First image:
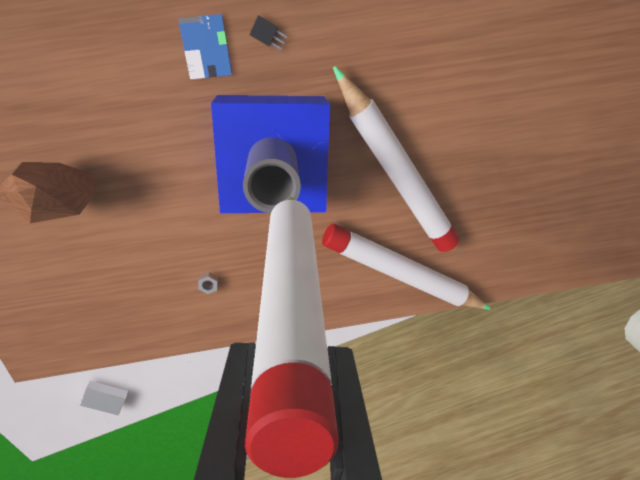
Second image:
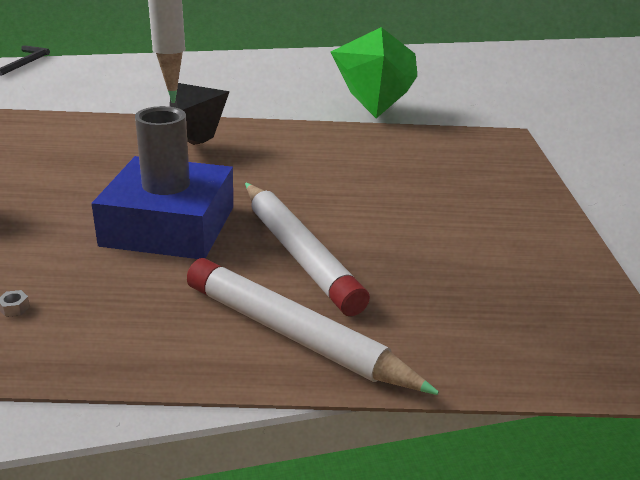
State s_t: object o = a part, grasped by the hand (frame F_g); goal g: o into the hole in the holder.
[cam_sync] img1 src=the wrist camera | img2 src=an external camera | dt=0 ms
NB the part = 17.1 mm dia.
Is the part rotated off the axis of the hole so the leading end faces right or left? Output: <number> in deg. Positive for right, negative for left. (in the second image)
1
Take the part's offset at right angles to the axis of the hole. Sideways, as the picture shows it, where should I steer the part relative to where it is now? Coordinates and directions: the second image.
Further left
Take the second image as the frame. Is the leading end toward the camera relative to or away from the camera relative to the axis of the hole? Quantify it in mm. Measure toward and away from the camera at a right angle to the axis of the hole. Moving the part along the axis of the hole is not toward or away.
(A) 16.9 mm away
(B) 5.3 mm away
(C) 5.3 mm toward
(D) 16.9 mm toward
C
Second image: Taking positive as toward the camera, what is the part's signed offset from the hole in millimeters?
+5.3 mm
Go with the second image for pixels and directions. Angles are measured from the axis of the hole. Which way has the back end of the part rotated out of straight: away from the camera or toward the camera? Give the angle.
Away from the camera, 3°
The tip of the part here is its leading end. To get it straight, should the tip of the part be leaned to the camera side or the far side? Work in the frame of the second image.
Lean it 3° to the far side.
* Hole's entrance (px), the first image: x=271, y=186
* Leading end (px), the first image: x=290, y=197
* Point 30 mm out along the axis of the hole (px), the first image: x=271, y=210
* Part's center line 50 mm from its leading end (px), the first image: x=291, y=239
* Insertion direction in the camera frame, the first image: [-0.09, -0.45, 0.89]
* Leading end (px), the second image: x=173, y=102
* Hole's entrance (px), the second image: x=160, y=115
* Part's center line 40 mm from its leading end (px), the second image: x=167, y=28
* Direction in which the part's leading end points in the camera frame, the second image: [-0.02, 0.88, 0.48]
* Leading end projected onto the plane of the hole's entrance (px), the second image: x=174, y=118
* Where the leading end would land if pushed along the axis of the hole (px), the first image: x=290, y=190
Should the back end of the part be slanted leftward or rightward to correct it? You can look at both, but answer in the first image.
It should be slanted rightward.
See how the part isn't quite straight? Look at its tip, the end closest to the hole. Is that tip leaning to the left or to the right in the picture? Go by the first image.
Right
